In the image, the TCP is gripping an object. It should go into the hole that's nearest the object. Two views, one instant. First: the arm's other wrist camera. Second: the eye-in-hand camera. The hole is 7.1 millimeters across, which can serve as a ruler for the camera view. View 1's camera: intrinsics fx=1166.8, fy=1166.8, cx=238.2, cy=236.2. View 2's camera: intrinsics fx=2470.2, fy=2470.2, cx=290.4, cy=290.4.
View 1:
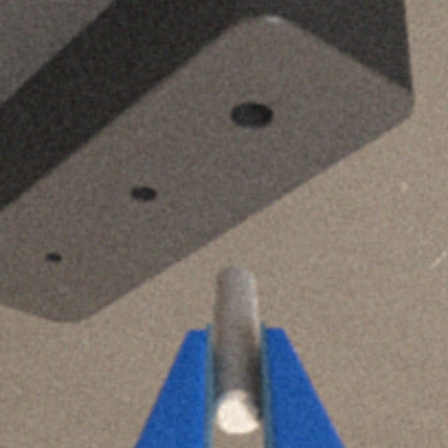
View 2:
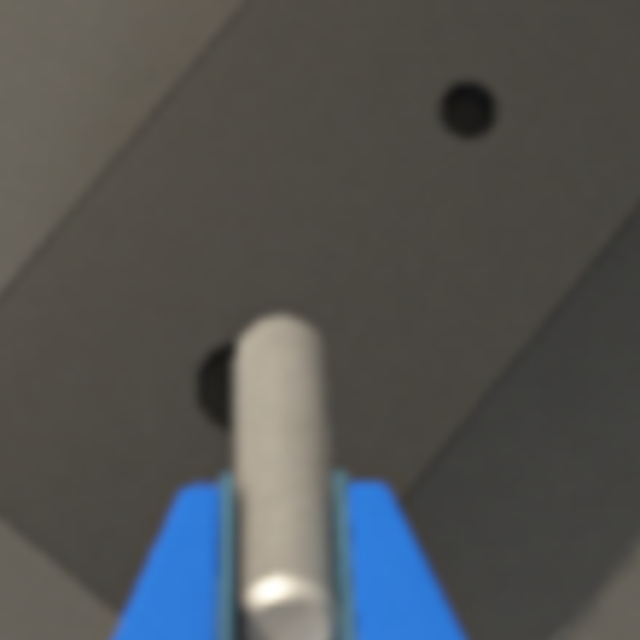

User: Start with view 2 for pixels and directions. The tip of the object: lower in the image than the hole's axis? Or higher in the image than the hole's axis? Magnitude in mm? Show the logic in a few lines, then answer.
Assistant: Tip at (281, 352), hole at (241, 386)
Gap along the axis ≈ 30.1 mm
Pushed straight in, it lands at (274, 387)
Its miss has a component of 0.5 px down in the image
Scale that way ≈ 12.3 px/mm
Offset = 0.5 / 12.3 = 0.0 mm
=> 0.0 mm
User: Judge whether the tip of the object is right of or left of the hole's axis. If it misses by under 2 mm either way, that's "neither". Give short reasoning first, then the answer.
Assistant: Tip at (281, 352), hole at (241, 386)
Gap along the axis ≈ 30.1 mm
Pushed straight in, it lands at (274, 387)
Its miss has a component of 32.5 px right
Scale that way ≈ 12.33 px/mm
Offset = 32.5 / 12.33 = 2.6 mm
=> Right
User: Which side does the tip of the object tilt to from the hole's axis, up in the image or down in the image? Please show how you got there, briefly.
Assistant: Tip at (281, 352)
30 mm back along its center line: (286, 591)
If it were straight, that would be at (291, 303)
The difference has a component of 283.7 px down in the image
At about 17.38 px/mm, that's 283.7 / 17.38 = 16.3 mm
Its tail end leans asin(16.3 / 30) = 33° that way, so its tip points up in the image
=> Up
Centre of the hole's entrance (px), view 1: (251, 117)
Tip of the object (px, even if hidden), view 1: (234, 281)
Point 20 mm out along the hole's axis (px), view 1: (252, 223)
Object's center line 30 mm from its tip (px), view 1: (237, 396)
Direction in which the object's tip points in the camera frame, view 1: [-0.01, -0.44, 0.90]
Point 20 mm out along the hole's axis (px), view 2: (242, 364)
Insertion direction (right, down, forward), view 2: [-0.02, 0.12, 0.99]
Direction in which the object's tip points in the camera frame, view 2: [-0.01, -0.44, 0.90]
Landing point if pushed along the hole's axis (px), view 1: (235, 116)
